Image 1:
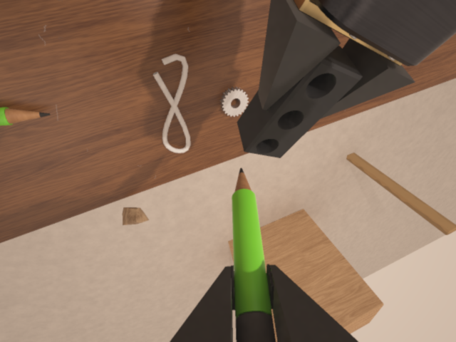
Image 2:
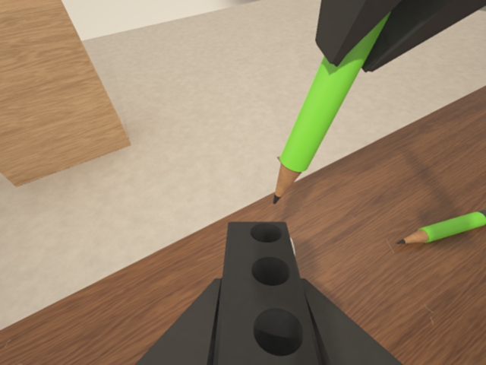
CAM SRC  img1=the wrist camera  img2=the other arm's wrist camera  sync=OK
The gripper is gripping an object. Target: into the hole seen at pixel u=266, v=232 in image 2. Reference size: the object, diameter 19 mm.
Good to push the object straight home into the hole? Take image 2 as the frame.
Not yet. Swing the object's back end 17° left and 12° away from the camera, pivoting on its leading end. Move the object 4.4 mm left and 33.2 mm towards the camera. Then push it straight in.
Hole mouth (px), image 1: [267, 146]
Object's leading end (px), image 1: [241, 168]
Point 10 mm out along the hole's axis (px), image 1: [270, 156]
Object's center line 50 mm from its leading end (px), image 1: [244, 209]
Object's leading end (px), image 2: [274, 203]
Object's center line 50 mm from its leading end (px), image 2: [301, 146]
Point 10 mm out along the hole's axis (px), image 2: [266, 218]
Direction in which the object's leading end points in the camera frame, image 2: [-0.27, 0.75, 0.61]
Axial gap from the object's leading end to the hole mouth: 2.0 mm
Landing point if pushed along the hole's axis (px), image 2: [274, 205]
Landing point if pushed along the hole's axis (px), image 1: [240, 166]
